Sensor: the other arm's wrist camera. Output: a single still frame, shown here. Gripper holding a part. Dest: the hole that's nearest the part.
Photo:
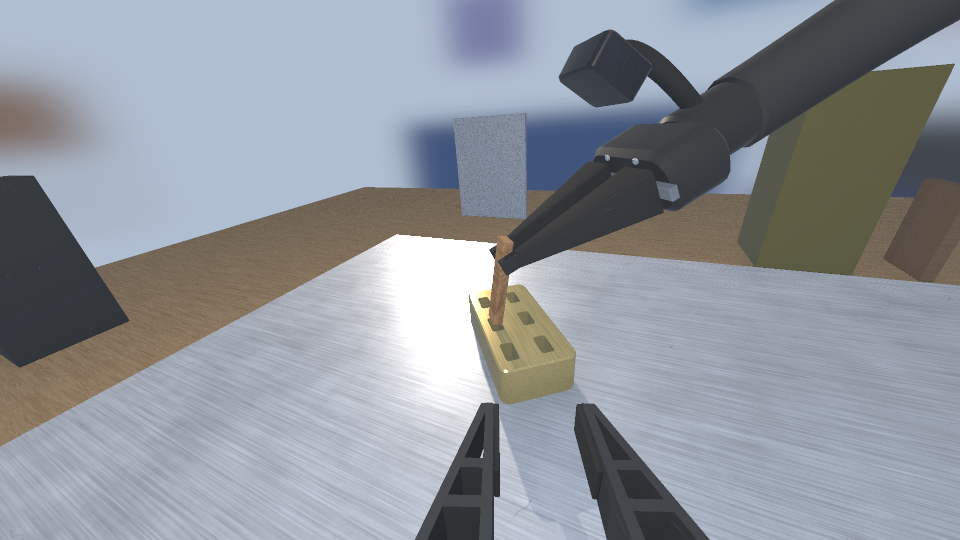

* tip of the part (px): (495, 319)
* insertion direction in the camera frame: [0.07, 0.90, 0.43]
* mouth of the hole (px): (495, 323)
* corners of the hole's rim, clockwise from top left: (486, 318), (498, 316), (504, 329), (492, 331)

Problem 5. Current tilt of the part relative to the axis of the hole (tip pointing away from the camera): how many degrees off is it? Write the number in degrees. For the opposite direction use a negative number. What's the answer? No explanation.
-3.4
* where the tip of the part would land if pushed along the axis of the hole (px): (495, 320)

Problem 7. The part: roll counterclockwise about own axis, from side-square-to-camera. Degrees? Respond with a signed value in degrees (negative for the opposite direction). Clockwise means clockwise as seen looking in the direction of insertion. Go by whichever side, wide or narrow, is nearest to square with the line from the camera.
19.5
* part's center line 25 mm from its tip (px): (498, 293)

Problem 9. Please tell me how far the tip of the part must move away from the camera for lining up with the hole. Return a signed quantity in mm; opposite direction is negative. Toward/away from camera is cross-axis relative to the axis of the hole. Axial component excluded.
-5.0
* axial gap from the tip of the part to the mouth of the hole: 0.9 mm
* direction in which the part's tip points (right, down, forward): [-0.09, 0.92, 0.38]

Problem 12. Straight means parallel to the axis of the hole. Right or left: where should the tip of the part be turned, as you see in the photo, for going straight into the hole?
right

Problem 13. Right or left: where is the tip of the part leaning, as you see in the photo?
left

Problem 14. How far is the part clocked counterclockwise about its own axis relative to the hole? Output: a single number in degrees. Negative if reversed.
-0.4
